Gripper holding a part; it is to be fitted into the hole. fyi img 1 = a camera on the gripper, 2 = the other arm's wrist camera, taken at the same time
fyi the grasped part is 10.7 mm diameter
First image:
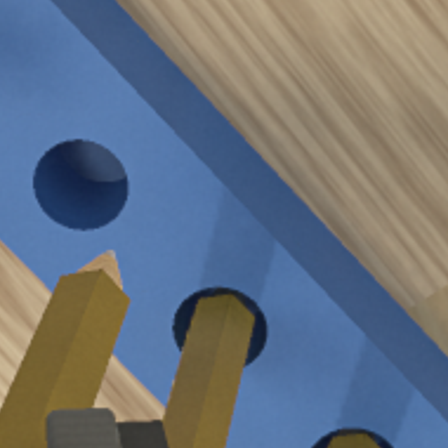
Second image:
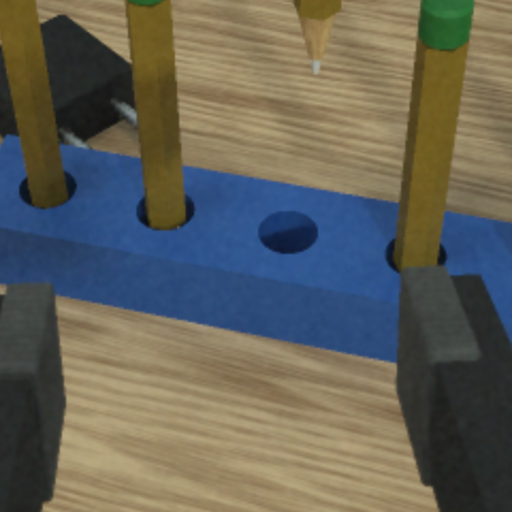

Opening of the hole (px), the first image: x=80, y=185
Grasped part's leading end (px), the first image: x=110, y=253
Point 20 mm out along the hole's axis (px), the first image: x=56, y=235
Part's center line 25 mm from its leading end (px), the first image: x=80, y=328
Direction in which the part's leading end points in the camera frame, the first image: [0.22, -0.46, 0.86]
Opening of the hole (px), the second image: x=288, y=232
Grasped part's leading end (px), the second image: x=315, y=72
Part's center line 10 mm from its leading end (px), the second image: x=316, y=37
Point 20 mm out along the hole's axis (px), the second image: x=289, y=173
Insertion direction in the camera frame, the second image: [0.03, 0.66, 0.75]
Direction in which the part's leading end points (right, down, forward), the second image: [0.04, 0.68, 0.73]
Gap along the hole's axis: 41 mm
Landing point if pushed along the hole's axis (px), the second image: x=311, y=198
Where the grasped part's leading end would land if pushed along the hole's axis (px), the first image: x=154, y=146
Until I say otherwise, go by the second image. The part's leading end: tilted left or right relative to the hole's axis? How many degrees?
0 deg
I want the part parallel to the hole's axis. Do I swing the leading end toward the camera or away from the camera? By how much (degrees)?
Away, 2 deg
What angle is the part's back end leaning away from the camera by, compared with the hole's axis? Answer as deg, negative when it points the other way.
2
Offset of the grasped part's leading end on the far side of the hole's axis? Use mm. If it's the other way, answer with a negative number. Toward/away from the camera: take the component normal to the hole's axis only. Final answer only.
12
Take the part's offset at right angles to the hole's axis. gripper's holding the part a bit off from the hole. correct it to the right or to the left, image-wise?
to the left
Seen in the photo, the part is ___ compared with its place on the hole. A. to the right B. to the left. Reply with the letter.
A
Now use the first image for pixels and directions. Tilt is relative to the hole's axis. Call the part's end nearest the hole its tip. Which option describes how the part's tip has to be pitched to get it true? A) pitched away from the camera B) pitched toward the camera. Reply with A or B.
B
